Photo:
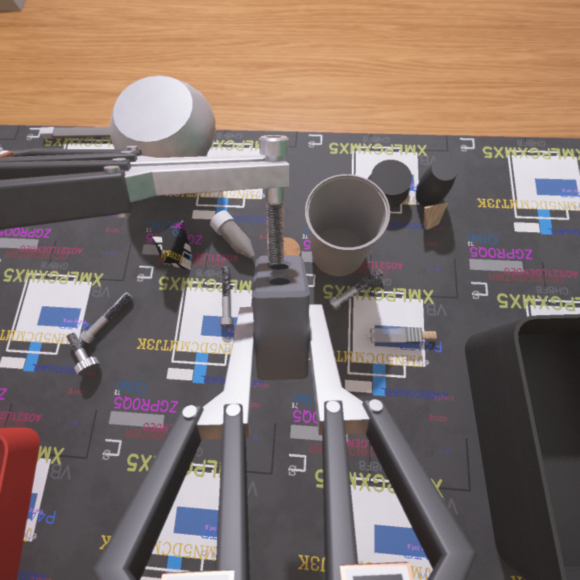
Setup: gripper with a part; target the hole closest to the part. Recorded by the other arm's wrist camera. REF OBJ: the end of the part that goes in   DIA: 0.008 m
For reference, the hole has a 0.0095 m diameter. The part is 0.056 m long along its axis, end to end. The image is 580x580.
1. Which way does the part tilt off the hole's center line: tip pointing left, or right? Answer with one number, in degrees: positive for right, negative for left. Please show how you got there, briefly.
Tip at (276, 261)
50 mm back along its center line: (274, 152)
If it were straight, that would be at (272, 152)
The difference has a component of 1.3 px right
At about 2.37 px/mm, that's 1.3 / 2.37 = 0.5 mm
Its back end leans asin(0.5 / 50) = 1° that way, so its tip points left
So: -1
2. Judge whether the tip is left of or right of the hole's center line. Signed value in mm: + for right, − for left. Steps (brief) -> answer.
Tip at (276, 261), hole at (279, 264)
Gap along the axis ≈ 1.9 mm
Pushed straight in, it lands at (276, 265)
Its miss has a component of 3.1 px left
Scale that way ≈ 2.03 px/mm
Offset = 3.1 / 2.03 = 1.5 mm
So: -1.5
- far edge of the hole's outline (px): (279, 261)
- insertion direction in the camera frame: [0.01, 0.89, 0.45]
